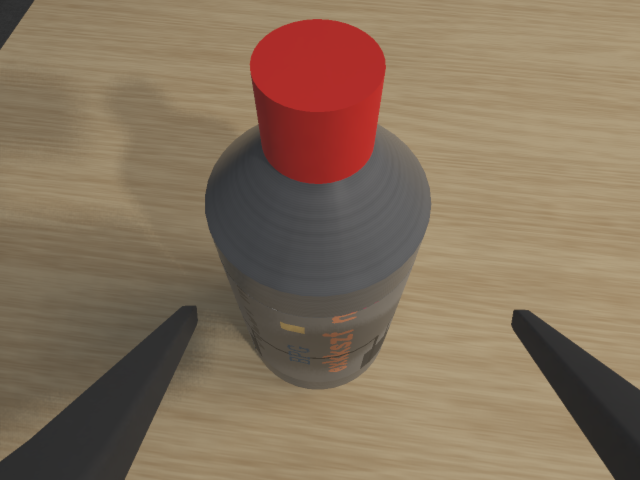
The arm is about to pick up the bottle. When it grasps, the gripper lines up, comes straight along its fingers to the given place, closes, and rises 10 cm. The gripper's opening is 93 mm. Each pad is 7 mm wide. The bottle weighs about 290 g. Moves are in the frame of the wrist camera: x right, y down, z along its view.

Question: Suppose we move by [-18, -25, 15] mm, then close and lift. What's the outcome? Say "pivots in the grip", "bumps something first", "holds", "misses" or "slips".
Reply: holds

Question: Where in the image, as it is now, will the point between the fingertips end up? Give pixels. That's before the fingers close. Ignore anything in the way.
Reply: [297, 233]

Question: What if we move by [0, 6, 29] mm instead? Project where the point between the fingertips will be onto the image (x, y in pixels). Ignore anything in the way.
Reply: [348, 319]

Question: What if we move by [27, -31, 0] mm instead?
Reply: [444, 210]
